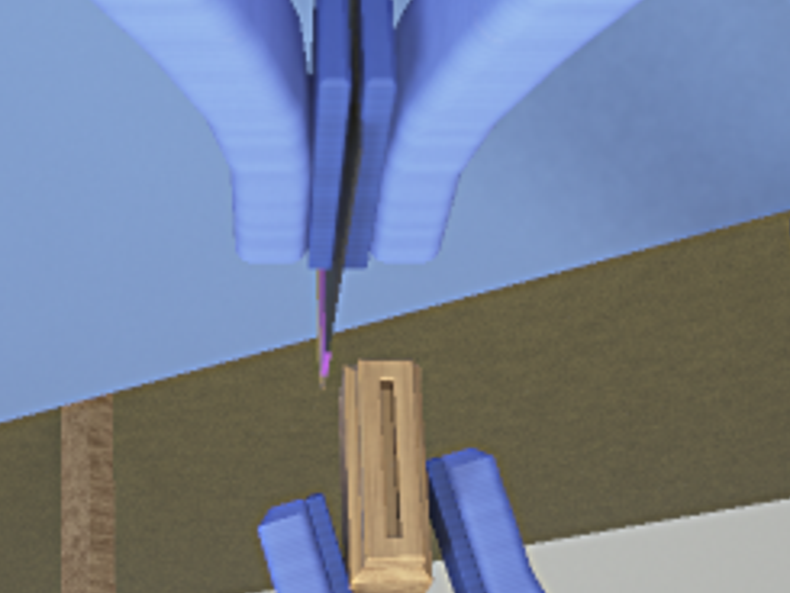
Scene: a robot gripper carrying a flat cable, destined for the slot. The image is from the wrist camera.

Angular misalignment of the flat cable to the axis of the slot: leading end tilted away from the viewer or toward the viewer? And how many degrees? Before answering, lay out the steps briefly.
Leading end at [319, 310]
30 mm back along its center line: [338, 171]
If it were straight, that would be at [330, 185]
The difference has a component of 15.3 px away from the viewer
At about 9.06 px/mm, that's 15.3 / 9.06 = 1.7 mm
Its rear end leans asin(1.7 / 30) = 3° that way, so its leading end points toward the viewer
Answer: toward, 3°
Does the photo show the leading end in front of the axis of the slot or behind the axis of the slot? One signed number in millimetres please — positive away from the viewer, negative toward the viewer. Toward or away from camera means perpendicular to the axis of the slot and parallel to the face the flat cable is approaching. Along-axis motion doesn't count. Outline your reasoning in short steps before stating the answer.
Leading end at [319, 310], slot at [391, 455]
Gap along the axis ≈ 21.2 mm
Pushed straight in, it lands at [314, 373]
Its miss has a component of 65.8 px away from the viewer
Scale that way ≈ 7.23 px/mm
Offset = 65.8 / 7.23 = 9.1 mm
Answer: 9.1
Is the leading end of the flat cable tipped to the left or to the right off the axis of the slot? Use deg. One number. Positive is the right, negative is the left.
-1
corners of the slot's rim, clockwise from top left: [381, 379], [393, 379], [401, 536], [388, 536]
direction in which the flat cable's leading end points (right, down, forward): [-0.05, 0.48, 0.87]
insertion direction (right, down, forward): [-0.03, 0.44, 0.90]
